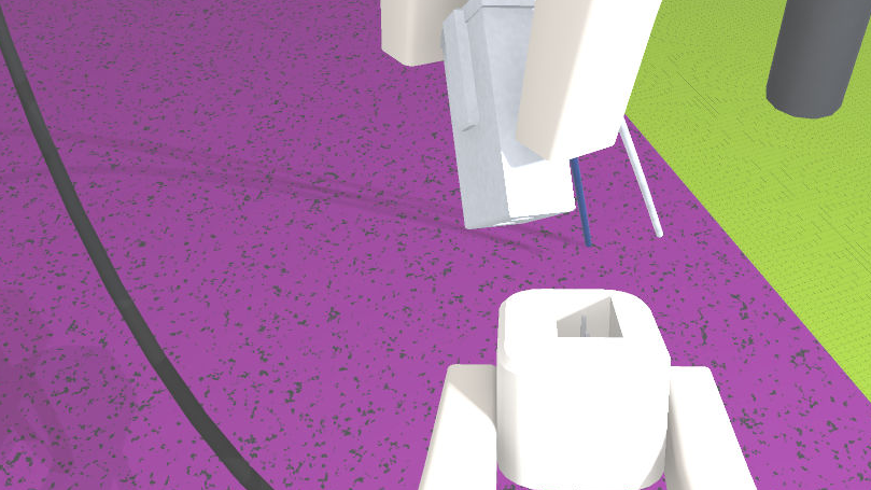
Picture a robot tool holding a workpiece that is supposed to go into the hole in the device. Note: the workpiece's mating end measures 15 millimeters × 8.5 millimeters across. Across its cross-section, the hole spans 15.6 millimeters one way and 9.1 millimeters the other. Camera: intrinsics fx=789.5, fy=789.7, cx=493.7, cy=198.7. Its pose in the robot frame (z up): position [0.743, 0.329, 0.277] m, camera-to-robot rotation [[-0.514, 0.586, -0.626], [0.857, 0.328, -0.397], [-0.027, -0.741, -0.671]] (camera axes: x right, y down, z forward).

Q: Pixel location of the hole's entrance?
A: (585, 314)
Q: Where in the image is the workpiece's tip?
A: (517, 220)
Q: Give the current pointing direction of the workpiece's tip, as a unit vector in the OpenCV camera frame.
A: [0.13, 0.99, -0.09]
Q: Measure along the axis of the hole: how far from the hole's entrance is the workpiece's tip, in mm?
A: 19.1 mm
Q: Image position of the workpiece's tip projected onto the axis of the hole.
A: (589, 190)
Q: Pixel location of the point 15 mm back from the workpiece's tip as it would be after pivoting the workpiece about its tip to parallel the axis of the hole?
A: (518, 100)
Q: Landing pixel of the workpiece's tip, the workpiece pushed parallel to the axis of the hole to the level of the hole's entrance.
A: (516, 361)
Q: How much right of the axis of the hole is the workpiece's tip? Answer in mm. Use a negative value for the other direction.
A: -9.4
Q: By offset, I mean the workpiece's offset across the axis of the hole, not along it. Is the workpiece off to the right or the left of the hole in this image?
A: The left
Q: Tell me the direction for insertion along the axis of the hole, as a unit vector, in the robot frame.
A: [0.40, 0.22, -0.89]
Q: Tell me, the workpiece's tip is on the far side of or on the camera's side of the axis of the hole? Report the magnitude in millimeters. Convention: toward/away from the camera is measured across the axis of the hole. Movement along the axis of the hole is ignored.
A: 15.9 mm to the camera's side
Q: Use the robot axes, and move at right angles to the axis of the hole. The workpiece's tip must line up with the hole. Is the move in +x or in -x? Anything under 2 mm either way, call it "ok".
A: -x
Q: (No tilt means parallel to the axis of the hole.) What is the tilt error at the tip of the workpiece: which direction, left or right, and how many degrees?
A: Right, 8.9°
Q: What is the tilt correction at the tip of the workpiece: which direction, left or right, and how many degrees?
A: Left, 8.9°
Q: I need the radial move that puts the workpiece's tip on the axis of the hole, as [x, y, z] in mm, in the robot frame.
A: [-16.9, 2.1, -7.2]
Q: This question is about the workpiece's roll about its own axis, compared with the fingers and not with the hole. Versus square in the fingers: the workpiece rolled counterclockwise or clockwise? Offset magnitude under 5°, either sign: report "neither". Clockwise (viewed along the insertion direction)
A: clockwise
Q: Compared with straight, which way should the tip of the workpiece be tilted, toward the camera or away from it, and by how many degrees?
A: Away from the camera, 19.3°
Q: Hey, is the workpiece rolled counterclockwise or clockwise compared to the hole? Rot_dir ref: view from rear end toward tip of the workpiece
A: counterclockwise
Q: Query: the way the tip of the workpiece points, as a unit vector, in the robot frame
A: [0.57, 0.47, -0.68]
